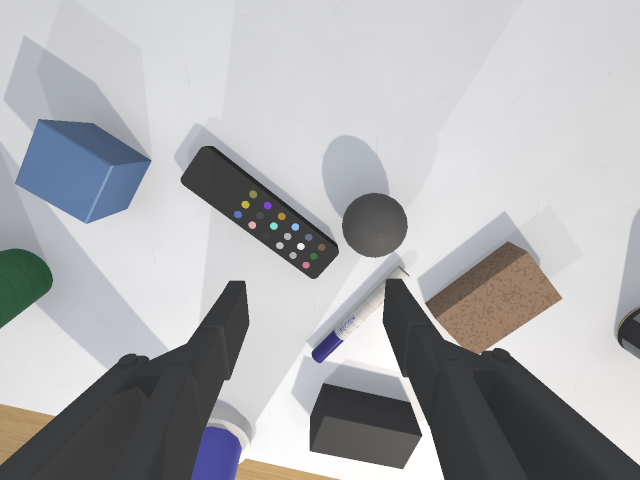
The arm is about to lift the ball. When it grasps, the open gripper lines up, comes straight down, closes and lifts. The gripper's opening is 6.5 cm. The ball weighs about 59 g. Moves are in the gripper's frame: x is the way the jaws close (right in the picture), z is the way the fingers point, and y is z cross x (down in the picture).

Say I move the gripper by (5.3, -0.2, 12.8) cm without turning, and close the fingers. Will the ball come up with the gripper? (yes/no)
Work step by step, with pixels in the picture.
Open fingertips: (338, 223) and (410, 222)
Their height above the table: 2.7 cm
Way in: clear.
The fingers overlap it by 3.0 cm from their tips.
Width at the pads: 5.7 cm
Once gripped, the pads press on it head-on.
Weight: about 59 g
Center of mass: (374, 225), 0.2 cm horizontally from the middle of where it's gripped
The pads can hold that.
Answer: yes

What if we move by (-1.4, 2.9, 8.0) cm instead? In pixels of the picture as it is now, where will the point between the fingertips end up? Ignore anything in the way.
(297, 280)

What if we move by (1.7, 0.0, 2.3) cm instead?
(346, 279)

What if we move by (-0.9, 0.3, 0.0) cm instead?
(298, 308)

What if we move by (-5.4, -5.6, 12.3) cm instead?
(248, 162)
